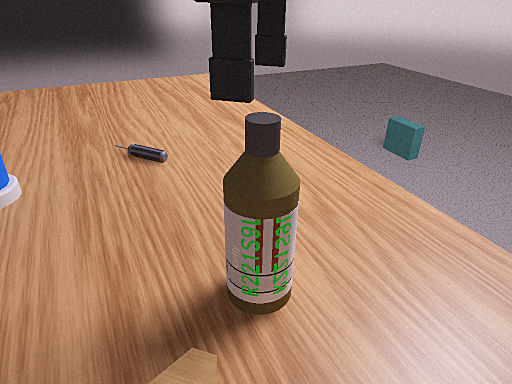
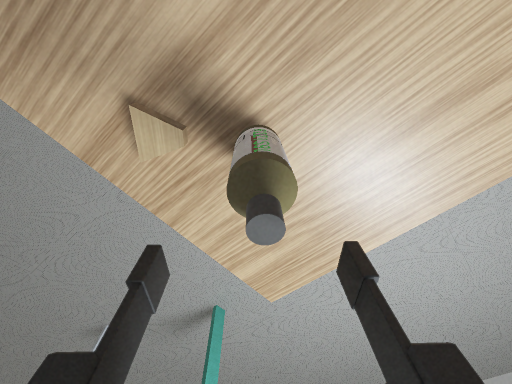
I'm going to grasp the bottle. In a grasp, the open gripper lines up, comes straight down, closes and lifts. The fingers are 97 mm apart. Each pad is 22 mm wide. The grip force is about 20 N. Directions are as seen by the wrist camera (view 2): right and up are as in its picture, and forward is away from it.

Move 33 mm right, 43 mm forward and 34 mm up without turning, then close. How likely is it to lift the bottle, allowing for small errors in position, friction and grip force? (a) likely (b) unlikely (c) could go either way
c
